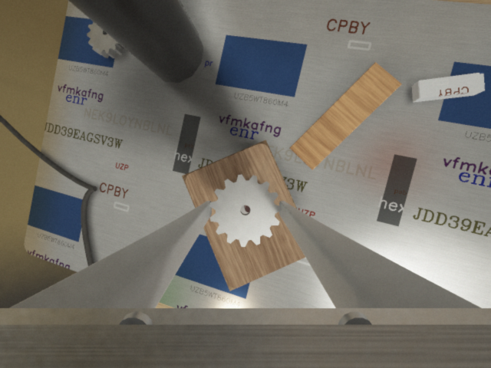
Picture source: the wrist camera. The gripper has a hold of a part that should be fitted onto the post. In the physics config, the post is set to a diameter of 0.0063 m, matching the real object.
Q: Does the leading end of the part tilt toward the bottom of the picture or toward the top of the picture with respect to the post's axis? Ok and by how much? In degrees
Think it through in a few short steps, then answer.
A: Leading end at (245, 209)
10 mm back along its center line: (245, 210)
If it were straight, that would be at (245, 209)
The difference has a component of 0.3 px toward the bottom of the picture
At about 1.35 px/mm, that's 0.3 / 1.35 = 0.2 mm
Its back end leans asin(0.2 / 10) = 1° that way, so its leading end points toward the top of the picture
Answer: 1 deg up
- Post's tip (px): (248, 208)
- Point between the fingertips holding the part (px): (245, 207)
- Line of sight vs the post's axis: 3 deg
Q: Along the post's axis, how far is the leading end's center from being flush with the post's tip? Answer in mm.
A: Can't tell exactly from nearly end-on: roughly 3 to 21 mm. A look from the side would settle it.
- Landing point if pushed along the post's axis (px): (245, 208)
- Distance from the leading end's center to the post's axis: 2.7 mm
